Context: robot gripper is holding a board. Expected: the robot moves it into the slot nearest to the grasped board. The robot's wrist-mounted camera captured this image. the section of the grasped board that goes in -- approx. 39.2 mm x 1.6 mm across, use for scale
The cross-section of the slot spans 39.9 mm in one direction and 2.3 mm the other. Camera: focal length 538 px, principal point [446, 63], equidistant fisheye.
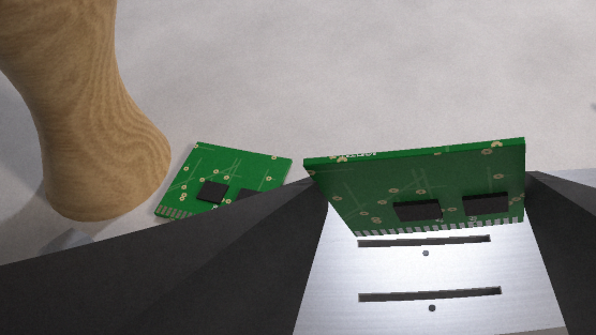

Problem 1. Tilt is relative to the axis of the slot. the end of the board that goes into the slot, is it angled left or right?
right

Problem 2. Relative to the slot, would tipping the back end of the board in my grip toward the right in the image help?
Yes

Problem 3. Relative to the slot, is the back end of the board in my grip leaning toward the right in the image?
No

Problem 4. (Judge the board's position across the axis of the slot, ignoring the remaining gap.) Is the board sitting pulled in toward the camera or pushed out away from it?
Pulled in toward the camera, 1.6 mm.

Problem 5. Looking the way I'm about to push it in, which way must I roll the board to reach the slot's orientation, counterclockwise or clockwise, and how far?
Counterclockwise, 4°.

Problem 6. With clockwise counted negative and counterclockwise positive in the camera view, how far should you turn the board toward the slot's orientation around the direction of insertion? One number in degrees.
+4°

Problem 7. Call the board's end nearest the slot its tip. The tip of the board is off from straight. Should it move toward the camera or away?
toward

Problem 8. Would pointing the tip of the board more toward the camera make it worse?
No
